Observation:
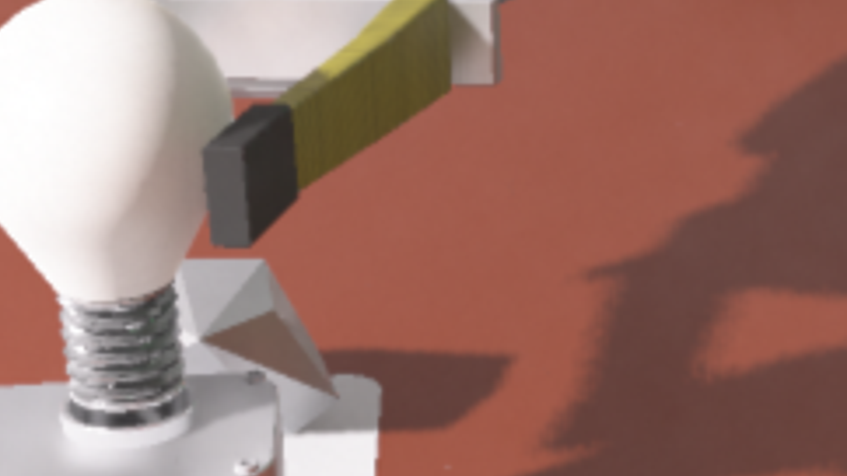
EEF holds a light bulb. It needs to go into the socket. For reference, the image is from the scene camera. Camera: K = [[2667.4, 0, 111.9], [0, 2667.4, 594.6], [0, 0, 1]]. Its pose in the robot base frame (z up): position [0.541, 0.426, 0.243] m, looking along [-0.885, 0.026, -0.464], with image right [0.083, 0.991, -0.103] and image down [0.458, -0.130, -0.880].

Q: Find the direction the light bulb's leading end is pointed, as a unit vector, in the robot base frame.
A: [0.00, 0.01, -1.00]

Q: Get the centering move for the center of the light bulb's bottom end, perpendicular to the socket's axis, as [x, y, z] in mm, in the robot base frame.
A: [0.1, -0.1, 0.0]

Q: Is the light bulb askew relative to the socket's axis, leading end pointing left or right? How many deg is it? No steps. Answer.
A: 0°

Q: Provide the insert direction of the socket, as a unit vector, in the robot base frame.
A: [0.00, 0.00, -1.00]

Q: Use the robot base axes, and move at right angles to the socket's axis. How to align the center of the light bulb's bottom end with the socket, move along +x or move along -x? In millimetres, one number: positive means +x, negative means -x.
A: 0.1

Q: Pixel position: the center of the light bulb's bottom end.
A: [128, 389]

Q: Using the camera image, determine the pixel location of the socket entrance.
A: [129, 401]

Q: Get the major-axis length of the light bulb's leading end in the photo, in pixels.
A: 108 px

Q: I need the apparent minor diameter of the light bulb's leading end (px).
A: 43 px

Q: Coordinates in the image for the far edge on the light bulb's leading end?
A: [126, 368]

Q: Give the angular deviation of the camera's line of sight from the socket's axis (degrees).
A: 66°

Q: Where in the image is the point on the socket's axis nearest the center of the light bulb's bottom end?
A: [128, 389]

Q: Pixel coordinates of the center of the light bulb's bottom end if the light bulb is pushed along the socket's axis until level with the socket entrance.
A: [129, 401]

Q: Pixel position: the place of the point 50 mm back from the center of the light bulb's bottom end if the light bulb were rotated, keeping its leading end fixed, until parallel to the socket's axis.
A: [104, 169]
